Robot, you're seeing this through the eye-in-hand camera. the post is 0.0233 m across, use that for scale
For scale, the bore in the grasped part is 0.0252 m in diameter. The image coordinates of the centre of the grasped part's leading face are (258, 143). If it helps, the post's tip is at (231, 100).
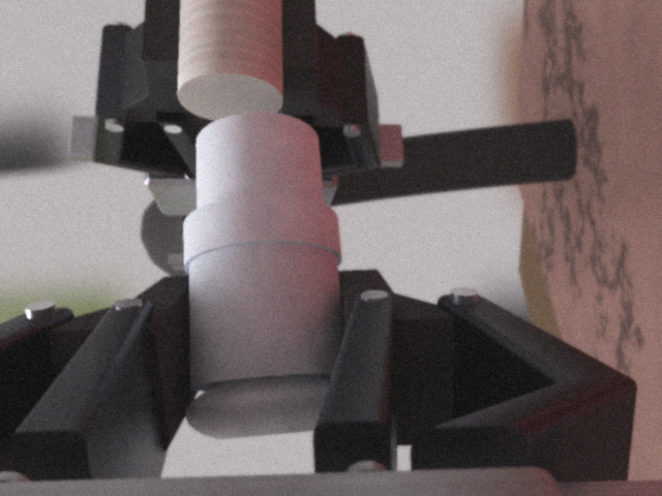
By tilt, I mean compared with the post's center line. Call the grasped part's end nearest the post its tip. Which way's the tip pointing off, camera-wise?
Away from the camera.
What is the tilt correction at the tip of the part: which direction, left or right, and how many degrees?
Right, 2°
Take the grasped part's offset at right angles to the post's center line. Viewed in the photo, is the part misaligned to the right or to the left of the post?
Right
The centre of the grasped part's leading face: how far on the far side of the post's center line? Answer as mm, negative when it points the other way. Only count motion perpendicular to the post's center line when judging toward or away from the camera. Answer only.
+2.6
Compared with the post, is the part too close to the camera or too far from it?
Too far
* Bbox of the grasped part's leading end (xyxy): [196, 111, 318, 170]
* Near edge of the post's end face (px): (229, 73)
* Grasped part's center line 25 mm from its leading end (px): (263, 247)
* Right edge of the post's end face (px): (282, 102)
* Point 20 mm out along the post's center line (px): (230, 184)
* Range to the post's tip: 13.2 cm
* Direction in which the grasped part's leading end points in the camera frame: [-0.09, -0.95, 0.31]
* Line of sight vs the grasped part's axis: 61°
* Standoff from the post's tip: 9.2 mm
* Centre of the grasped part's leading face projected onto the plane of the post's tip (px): (258, 106)
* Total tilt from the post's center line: 6°
